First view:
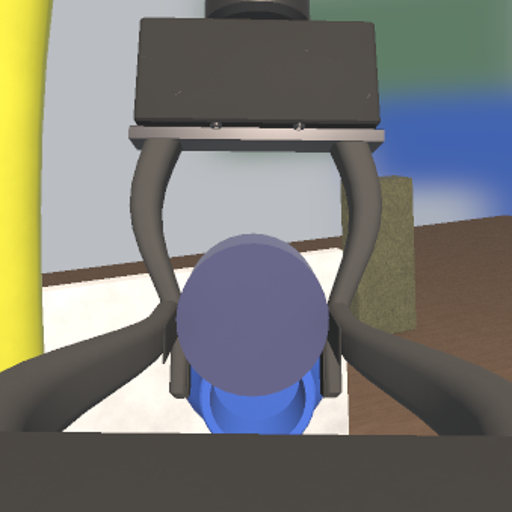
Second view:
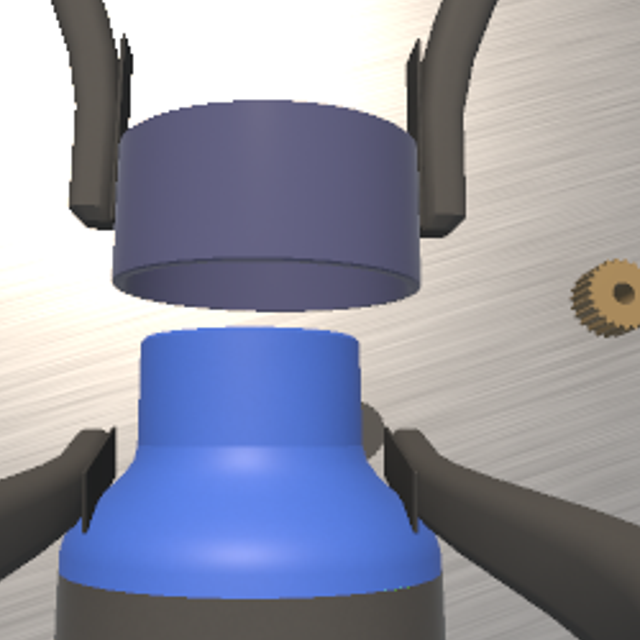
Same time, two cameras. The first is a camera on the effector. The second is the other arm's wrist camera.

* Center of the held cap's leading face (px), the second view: [265, 290]
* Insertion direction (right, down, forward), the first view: [-0.03, 0.01, 1.00]
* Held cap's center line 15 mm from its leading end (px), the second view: [267, 192]
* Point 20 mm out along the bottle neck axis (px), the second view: [250, 234]
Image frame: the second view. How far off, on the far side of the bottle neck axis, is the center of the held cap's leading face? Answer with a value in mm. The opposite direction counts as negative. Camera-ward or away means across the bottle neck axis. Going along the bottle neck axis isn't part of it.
-34.2
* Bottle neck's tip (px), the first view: [257, 398]
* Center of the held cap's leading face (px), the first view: [252, 300]
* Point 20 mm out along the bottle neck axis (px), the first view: [260, 428]
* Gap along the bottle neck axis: 3.4 mm
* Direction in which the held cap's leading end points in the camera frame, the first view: [-0.01, 0.01, 1.00]
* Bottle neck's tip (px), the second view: [250, 339]
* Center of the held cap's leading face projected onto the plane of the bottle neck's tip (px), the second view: [265, 313]
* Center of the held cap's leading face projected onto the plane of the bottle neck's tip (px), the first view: [252, 297]
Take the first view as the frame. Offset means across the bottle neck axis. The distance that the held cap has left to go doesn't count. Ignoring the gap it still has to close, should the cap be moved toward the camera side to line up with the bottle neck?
No
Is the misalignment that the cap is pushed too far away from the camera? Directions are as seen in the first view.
No
